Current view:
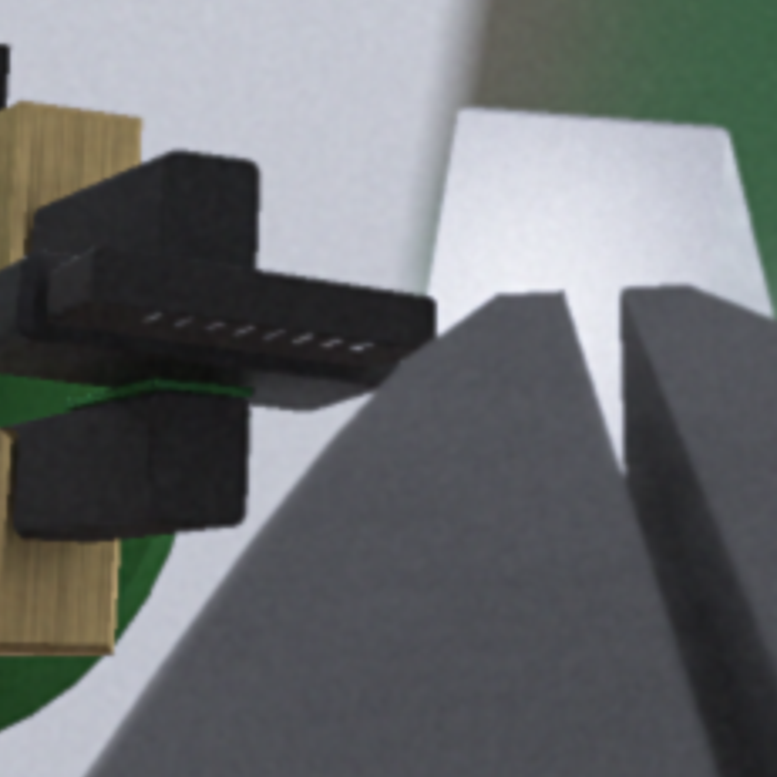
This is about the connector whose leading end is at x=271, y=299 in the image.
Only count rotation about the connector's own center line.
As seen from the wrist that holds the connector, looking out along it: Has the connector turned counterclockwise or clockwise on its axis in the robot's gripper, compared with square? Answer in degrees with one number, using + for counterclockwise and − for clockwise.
3
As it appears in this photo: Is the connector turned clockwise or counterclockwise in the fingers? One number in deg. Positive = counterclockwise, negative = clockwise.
-3
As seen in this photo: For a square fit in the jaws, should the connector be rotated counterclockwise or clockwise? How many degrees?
counterclockwise, 3°
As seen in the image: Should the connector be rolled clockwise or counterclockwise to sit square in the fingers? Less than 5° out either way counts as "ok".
ok
